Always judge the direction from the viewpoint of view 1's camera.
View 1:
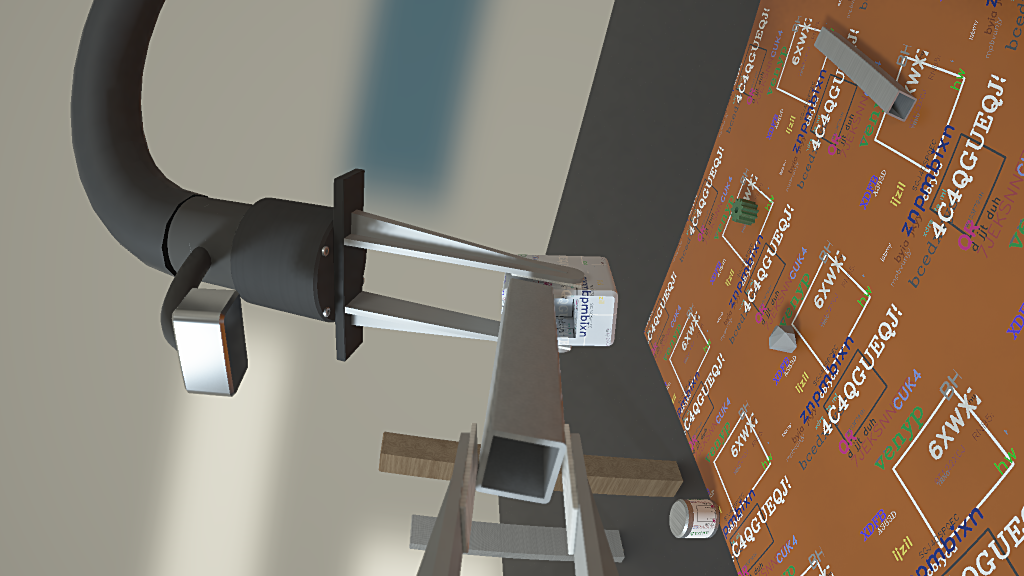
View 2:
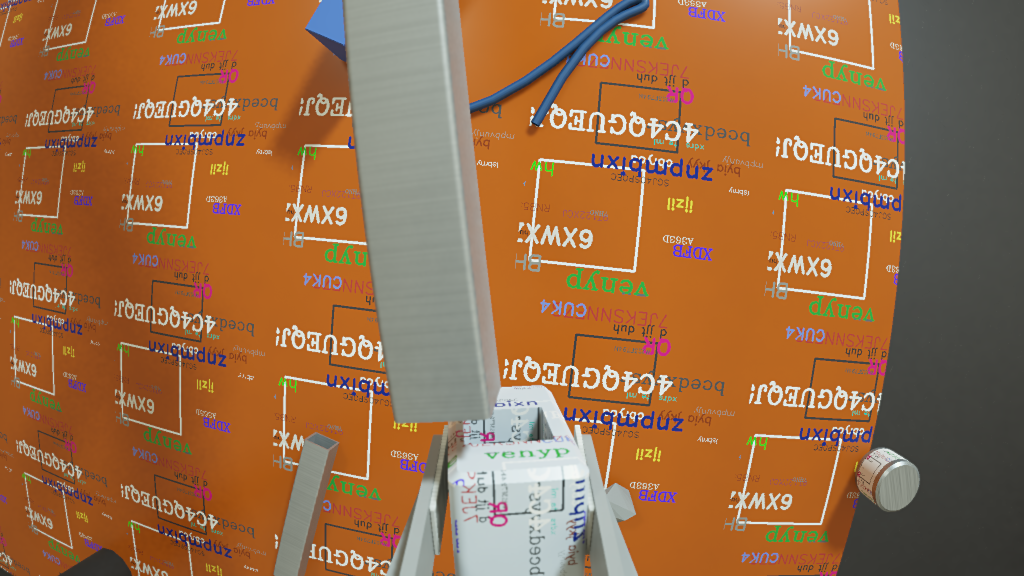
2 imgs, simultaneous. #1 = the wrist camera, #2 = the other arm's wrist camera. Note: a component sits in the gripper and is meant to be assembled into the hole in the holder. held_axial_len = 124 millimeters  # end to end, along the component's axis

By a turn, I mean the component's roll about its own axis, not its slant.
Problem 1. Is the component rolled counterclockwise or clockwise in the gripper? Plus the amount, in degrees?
12° clockwise

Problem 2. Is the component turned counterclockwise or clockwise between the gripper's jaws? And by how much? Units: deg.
12° clockwise
